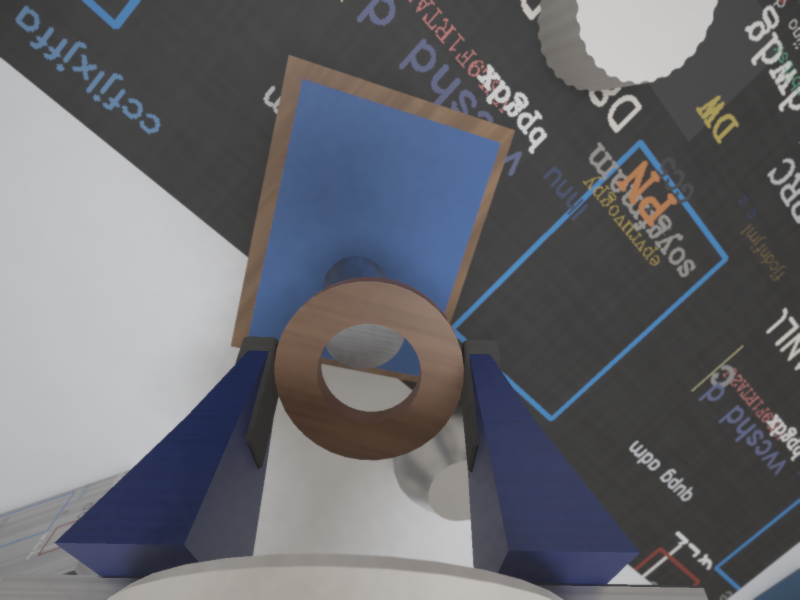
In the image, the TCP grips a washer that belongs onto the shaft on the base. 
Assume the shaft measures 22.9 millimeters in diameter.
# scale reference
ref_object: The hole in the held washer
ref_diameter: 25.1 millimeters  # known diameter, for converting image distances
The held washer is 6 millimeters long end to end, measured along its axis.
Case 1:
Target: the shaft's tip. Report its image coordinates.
(364,331)
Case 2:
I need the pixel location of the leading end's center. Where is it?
(370,365)
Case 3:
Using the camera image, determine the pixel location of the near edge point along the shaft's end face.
(356,292)
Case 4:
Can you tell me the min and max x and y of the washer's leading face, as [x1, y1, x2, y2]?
[281, 277, 460, 446]
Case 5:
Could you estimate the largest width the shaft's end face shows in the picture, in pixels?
83
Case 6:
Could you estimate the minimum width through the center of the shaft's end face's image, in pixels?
76
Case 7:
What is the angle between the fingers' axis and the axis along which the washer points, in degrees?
32
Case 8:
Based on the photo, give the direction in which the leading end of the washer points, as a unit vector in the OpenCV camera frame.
[0.01, -0.21, 0.98]
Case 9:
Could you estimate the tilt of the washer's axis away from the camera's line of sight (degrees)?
20
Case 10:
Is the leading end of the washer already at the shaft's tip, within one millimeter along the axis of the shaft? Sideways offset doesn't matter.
no
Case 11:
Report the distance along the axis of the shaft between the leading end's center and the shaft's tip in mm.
13 mm
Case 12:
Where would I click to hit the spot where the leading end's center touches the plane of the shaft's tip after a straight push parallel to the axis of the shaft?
(366,344)
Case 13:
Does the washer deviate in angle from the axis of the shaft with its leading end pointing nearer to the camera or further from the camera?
further
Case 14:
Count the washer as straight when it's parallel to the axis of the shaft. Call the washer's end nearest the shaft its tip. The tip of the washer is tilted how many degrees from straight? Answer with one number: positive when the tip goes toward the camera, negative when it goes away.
-8°
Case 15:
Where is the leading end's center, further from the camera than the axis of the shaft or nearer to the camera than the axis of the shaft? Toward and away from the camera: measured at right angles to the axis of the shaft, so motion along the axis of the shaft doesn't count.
further
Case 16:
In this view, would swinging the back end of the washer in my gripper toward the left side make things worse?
Yes
